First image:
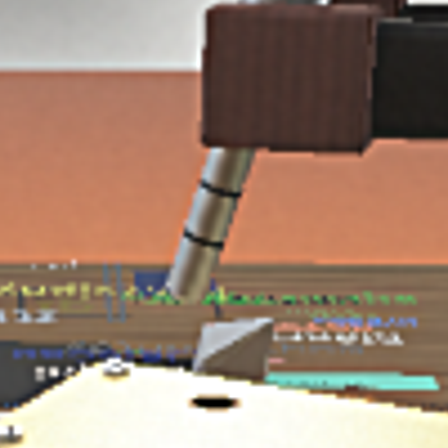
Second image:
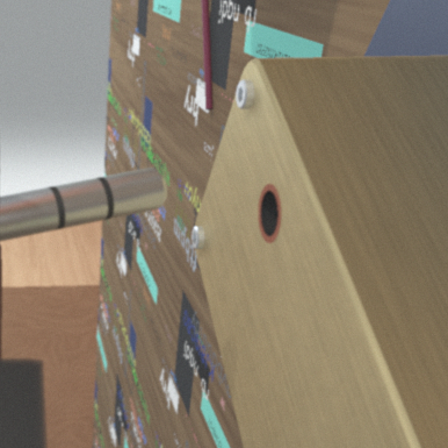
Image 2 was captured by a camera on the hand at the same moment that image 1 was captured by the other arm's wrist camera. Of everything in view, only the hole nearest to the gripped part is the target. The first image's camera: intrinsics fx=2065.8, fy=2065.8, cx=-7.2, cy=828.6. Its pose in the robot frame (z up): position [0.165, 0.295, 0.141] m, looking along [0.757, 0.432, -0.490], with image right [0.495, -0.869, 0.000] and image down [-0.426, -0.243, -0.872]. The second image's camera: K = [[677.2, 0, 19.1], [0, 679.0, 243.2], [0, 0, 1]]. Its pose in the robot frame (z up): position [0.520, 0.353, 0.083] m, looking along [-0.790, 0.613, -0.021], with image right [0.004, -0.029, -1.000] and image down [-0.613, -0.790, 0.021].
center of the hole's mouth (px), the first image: [214, 402]
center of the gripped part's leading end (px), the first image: [184, 297]
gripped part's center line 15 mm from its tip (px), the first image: [216, 199]
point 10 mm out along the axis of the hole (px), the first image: [217, 337]
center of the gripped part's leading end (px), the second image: [160, 187]
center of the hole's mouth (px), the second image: [269, 213]
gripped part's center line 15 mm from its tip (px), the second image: [67, 205]
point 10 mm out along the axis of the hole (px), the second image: [201, 214]
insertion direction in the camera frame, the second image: [1.00, -0.02, 0.02]
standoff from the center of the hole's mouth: 15.2 mm
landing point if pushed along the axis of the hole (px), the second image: [259, 185]
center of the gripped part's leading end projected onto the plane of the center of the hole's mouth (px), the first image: [179, 397]

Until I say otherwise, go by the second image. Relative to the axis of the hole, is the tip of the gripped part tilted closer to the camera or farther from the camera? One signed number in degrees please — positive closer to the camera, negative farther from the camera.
-13

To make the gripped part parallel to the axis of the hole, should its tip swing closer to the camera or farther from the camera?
closer

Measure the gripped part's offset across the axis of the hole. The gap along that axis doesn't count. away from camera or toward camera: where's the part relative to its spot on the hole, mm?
away from camera, 3.8 mm

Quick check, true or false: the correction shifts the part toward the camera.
True

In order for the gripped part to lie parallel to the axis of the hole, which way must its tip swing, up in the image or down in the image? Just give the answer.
down

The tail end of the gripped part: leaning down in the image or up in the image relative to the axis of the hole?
down

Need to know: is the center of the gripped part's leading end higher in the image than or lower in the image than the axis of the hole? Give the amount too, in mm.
4.2 mm higher

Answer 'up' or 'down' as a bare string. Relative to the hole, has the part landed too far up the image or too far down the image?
up

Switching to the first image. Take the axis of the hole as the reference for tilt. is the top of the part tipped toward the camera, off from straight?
yes

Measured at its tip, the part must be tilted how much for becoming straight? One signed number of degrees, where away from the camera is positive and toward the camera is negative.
-3°
